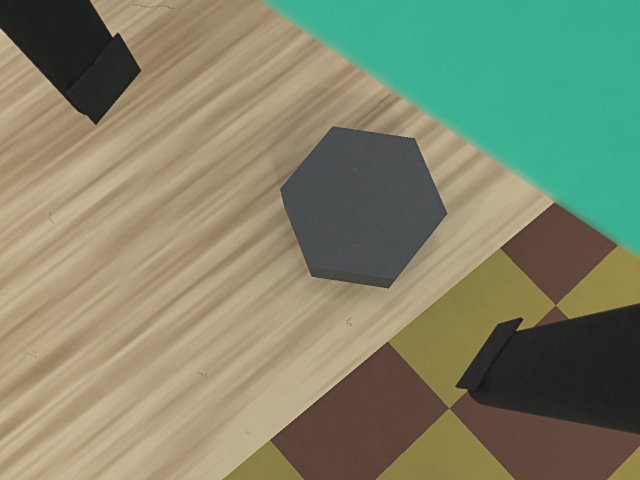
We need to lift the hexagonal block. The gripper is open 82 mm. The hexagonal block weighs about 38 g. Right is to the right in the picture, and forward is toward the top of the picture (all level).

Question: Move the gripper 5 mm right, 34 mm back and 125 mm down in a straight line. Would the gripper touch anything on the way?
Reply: Yes.
